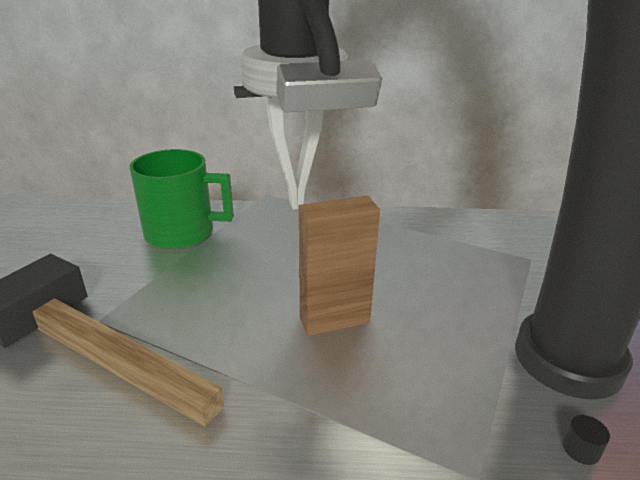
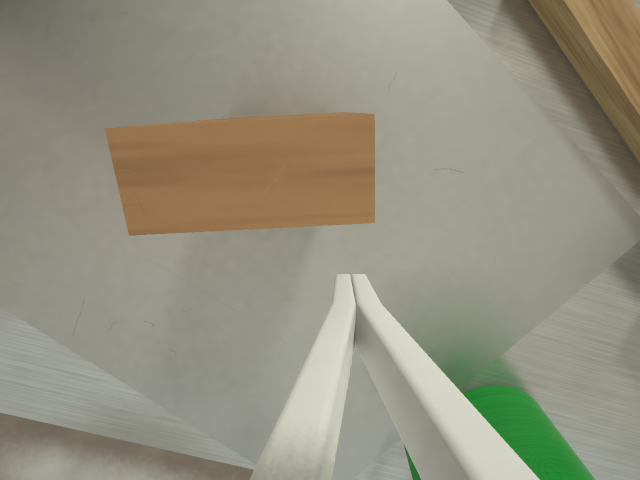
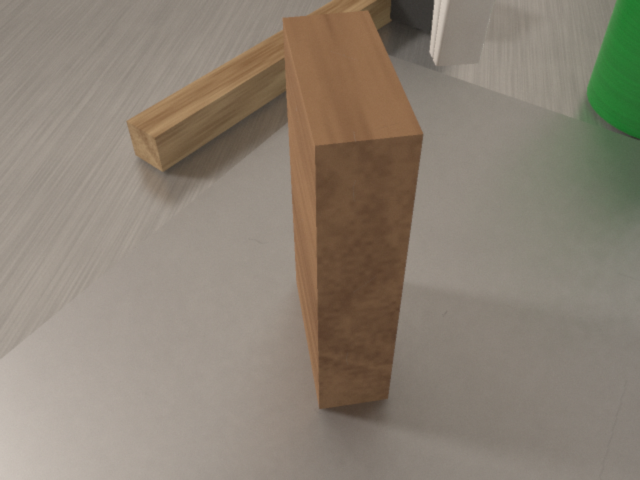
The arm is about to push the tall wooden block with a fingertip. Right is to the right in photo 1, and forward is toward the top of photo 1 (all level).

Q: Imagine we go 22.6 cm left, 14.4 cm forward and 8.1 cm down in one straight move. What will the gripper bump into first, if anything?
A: The mug
